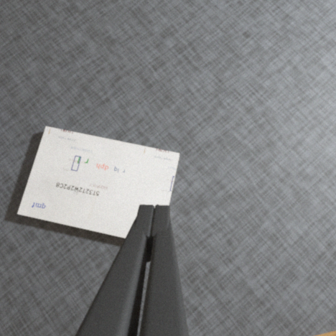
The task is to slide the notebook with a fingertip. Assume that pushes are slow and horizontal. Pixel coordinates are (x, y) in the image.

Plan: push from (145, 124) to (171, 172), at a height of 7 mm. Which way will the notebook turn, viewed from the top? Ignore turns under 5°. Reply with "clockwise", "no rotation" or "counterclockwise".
clockwise

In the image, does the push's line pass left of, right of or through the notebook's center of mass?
Right of it

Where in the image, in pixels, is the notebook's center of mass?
(101, 183)

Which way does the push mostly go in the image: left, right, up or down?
down
